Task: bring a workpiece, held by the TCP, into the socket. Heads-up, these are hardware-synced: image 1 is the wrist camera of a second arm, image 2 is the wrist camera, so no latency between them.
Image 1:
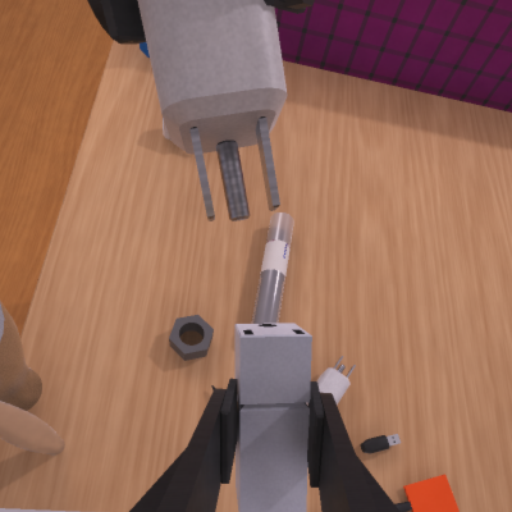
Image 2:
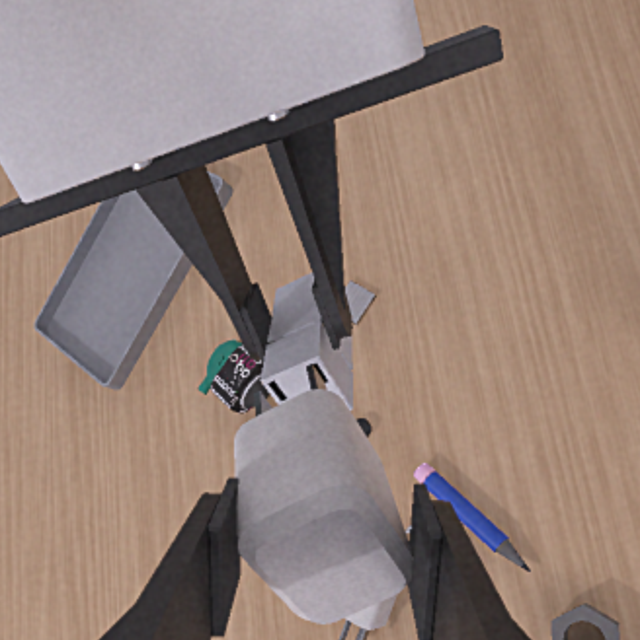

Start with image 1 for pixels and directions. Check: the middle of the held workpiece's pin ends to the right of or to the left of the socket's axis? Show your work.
Tip at x=241, y=217, socket at x=270, y=328
Gap along the axis ≈ 26.3 mm
Pushed straight in, it lands at x=241, y=340
Its miss has a component of 28.4 px to the left
Scale that way ≈ 4.12 px/mm
Offset = 28.4 / 4.12 = 6.9 mm
=> Left
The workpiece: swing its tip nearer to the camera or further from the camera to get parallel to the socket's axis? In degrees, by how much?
Nearer, 1°
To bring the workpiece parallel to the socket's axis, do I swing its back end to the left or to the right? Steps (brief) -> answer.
Tip at x=241, y=217
30 mm back along its center line: x=213, y=58
If it were straight, that would be at x=241, y=57
The difference has a component of 28.5 px to the left
At about 5.14 px/mm, that's 28.5 / 5.14 = 5.5 mm
Its back end leans asin(5.5 / 30) = 11° that way, so its tip points to the right
=> Right
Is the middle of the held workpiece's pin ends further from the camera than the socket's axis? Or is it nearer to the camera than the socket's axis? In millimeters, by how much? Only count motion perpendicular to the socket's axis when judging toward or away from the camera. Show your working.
Image 1: tip at x=241, y=217, socket at x=270, y=328
Image 2: tip at x=301, y=405, socket at x=307, y=396
Let g be the gap along the axis, d the offset away from image 1's camera, and s the offset to the right in image 1
s ≈ -6.9 mm
In image 1 it looks 23.3 mm out along the axis: 0.99 g + 0.15 d = 23.3
In image 2 it looks 2.1 mm out along the axis: 0.62 g + 0.7 d + 0.35 s = 2.1
Solving: g = 26.1 mm, d = -16.6 mm
=> Nearer, 16.6 mm
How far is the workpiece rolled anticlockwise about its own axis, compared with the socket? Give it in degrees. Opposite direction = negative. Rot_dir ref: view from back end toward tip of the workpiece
-1
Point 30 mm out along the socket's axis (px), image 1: x=272, y=209
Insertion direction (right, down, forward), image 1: [-0.01, 0.98, 0.20]
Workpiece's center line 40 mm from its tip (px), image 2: x=326, y=535
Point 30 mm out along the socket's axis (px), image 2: x=301, y=475
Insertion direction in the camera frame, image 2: [0.02, -0.66, 0.75]
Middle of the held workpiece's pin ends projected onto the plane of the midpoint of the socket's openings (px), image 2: x=306, y=339
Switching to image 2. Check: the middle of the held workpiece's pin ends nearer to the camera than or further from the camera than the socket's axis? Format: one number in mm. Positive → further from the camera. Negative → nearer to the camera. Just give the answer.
-18.2
